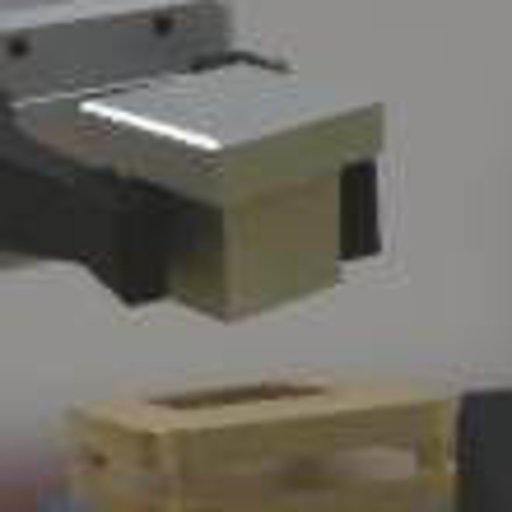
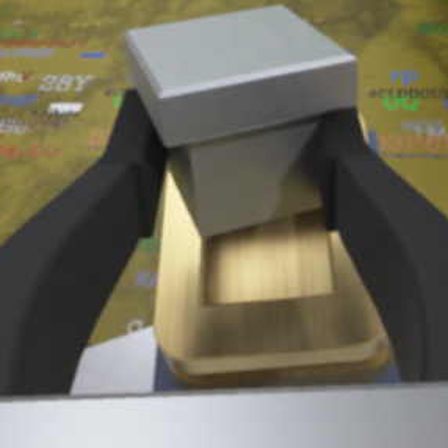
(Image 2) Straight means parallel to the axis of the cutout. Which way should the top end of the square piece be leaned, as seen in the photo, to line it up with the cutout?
Left

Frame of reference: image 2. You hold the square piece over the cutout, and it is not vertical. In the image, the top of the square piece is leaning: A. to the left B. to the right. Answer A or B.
B

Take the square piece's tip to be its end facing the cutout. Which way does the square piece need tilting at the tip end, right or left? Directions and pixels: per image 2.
Right

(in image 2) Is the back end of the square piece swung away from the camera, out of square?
Yes

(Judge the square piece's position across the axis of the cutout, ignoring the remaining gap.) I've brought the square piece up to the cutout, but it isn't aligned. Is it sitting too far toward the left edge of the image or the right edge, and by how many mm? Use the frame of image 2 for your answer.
The left edge, 2.0 mm

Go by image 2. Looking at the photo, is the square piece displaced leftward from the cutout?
Yes

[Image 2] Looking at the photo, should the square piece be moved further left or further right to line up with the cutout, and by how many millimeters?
Further right, 2.0 mm

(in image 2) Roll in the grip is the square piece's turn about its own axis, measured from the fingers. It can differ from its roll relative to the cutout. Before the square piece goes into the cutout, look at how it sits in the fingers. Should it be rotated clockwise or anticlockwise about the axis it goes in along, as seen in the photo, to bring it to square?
It should be rotated clockwise.

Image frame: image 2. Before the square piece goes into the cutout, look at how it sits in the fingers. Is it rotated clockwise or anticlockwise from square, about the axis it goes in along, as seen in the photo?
It's rotated anticlockwise from square.

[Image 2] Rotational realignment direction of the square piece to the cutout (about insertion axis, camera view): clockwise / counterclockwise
clockwise
